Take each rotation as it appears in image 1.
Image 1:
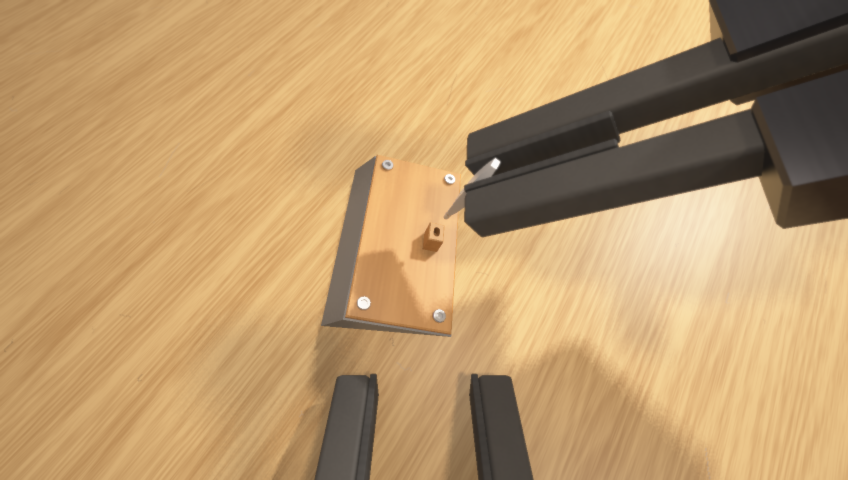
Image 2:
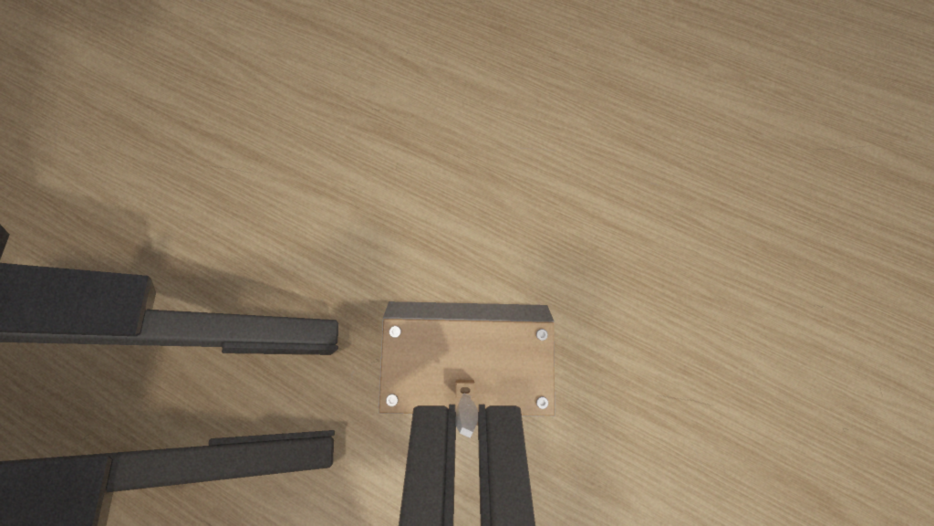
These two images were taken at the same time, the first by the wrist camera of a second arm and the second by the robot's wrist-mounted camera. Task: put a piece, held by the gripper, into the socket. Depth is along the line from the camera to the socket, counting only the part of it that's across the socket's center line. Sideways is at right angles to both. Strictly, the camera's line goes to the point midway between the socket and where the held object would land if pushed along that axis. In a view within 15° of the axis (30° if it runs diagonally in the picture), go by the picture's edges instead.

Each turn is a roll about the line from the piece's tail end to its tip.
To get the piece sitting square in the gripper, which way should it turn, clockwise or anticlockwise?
Anticlockwise

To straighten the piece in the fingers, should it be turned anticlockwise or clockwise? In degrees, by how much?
Anticlockwise, 24.1°

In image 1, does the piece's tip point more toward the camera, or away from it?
Away
